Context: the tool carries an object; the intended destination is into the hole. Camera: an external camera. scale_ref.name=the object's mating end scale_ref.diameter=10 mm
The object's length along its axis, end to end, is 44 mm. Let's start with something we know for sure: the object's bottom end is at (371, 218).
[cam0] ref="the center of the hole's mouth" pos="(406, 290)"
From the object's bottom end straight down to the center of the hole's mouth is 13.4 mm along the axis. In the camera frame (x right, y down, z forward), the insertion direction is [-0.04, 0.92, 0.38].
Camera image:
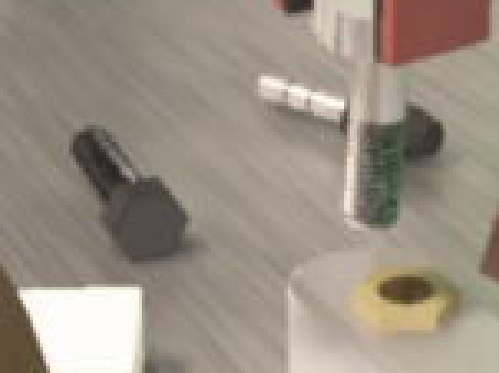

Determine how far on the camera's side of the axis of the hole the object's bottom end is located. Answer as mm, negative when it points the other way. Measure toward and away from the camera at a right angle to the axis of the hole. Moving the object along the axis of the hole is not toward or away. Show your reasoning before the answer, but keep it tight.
Leading end at (371, 218), hole at (406, 290)
Gap along the axis ≈ 13.4 mm
Pushed straight in, it lands at (370, 284)
Its miss has a component of 5.0 px away from the camera
Scale that way ≈ 2.76 px/mm
Offset = 5.0 / 2.76 = 1.8 mm
Final answer: -1.8

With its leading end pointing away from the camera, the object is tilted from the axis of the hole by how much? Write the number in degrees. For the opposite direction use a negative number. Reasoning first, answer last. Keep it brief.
Leading end at (371, 218)
20 mm back along its center line: (378, 118)
If it were straight, that would be at (372, 115)
The difference has a component of 2.3 px towards the camera
At about 2.38 px/mm, that's 2.3 / 2.38 = 1.0 mm
Its upper end leans asin(1.0 / 20) = 3° that way, so its leading end points away from the camera
Final answer: 3

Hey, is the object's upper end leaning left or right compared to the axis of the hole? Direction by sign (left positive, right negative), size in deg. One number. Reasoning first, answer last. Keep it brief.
Leading end at (371, 218)
20 mm back along its center line: (378, 118)
If it were straight, that would be at (372, 115)
The difference has a component of 5.7 px right
At about 5.8 px/mm, that's 5.7 / 5.8 = 1.0 mm
Its upper end leans asin(1.0 / 20) = 3° that way, so its leading end points left
Final answer: -3
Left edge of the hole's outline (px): (377, 289)
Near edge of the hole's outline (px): (406, 304)
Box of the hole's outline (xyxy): [377, 276, 435, 304]
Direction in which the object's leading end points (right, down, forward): [-0.09, 0.90, 0.43]
